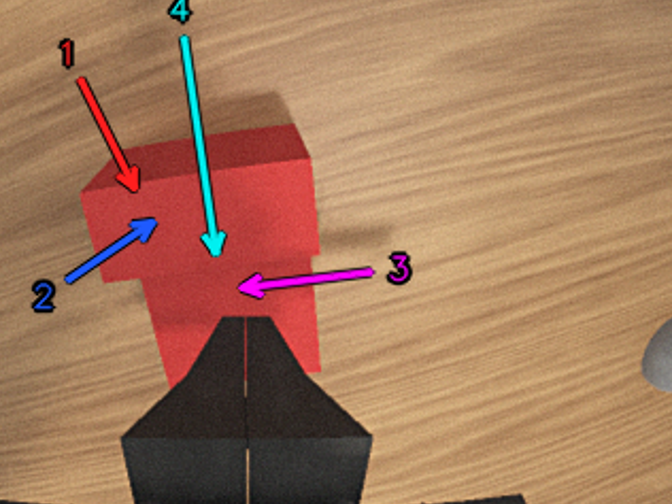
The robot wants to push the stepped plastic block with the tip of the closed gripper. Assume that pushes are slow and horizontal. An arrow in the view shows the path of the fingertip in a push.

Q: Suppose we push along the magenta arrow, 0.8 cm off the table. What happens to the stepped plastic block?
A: It slides, and turns clockwise by about 30° (seen from above).
